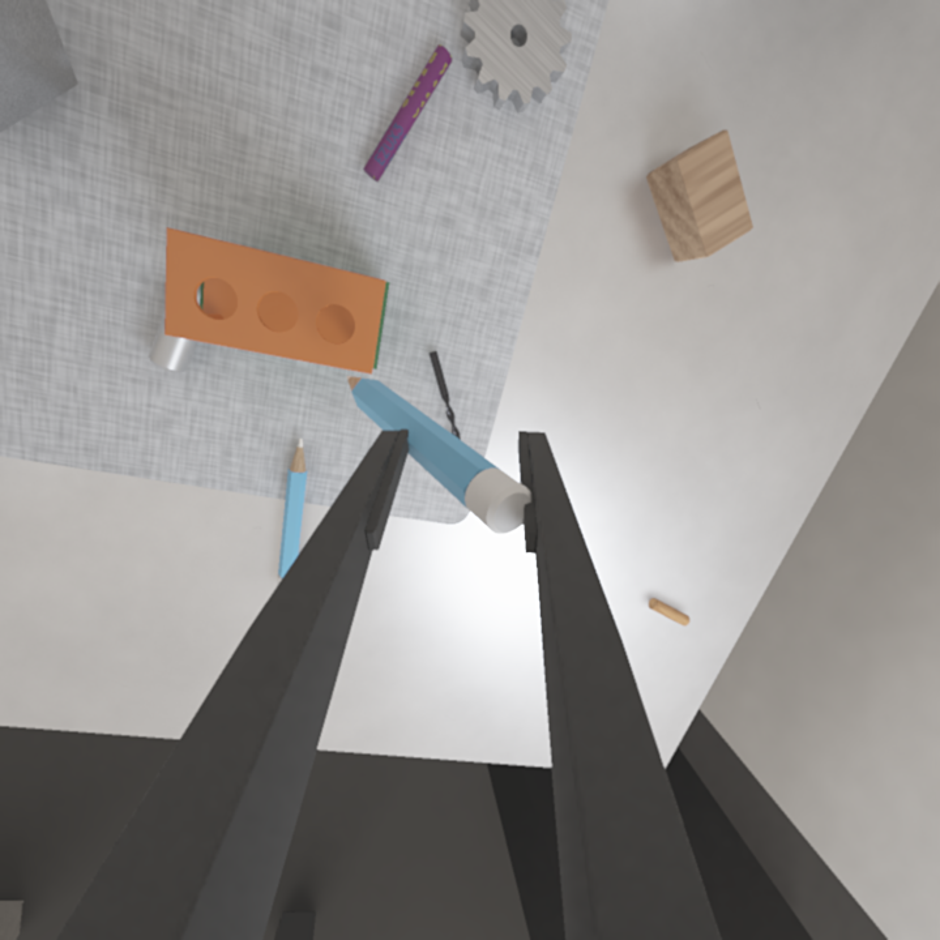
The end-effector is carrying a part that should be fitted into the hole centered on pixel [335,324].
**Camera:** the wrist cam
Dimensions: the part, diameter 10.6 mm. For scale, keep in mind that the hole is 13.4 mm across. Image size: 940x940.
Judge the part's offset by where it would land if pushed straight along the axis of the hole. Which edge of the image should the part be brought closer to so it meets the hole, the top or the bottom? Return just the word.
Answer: top
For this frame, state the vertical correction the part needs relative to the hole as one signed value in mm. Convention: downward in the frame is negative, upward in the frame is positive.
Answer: +17.2 mm
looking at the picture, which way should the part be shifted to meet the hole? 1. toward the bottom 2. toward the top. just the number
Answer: 2
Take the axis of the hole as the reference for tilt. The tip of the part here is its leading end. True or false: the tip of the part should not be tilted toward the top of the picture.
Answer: True
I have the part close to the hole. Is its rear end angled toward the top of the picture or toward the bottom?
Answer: Bottom
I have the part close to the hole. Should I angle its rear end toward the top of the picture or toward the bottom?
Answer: Top
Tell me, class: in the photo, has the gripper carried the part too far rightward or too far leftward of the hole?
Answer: It has carried it too far rightward.
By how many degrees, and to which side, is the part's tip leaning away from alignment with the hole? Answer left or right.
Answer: 20 degrees, left
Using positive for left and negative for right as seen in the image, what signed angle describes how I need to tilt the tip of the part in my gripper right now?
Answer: -20°
